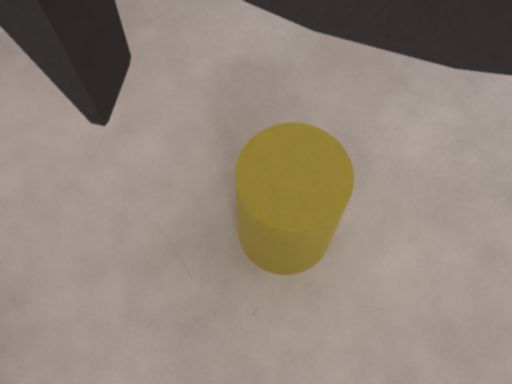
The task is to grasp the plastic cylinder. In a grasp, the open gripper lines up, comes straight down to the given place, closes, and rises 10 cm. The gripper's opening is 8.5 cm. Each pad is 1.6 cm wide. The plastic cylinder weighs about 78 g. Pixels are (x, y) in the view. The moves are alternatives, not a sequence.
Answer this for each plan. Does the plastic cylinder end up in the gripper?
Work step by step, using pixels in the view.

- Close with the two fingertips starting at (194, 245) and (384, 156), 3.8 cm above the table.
Way in: clear.
The fingers overlap it by 2.3 cm from their tips.
Width at the pads: 4.2 cm
Once gripped, the pads press on it head-on.
Weight: about 78 g
Center of mass: (288, 205), 0.1 cm horizontally from the middle of where it's gripped
The pads can hold that.
Answer: Yes.

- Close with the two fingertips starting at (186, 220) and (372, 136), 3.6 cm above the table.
Way in: clear.
The fingers overlap it by 2.5 cm from their tips.
Width at the pads: 4.2 cm
Once gripped, the pads press on it about 5° from head-on.
Weight: about 78 g
Center of mass: (288, 205), 1.1 cm horizontally from the middle of where it's gripped
The pads can hold that.
Answer: Yes.
